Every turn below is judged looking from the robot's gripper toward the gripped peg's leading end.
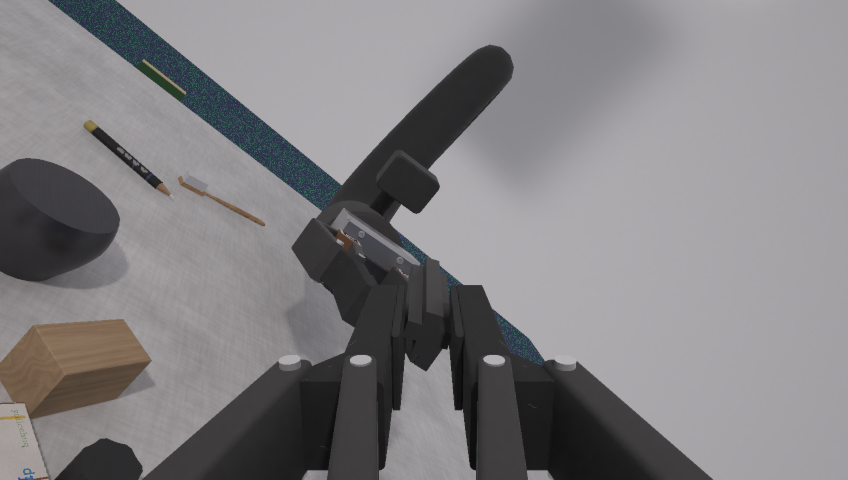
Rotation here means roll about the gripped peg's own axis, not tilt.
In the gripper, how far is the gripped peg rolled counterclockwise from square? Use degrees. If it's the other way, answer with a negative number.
-18.0
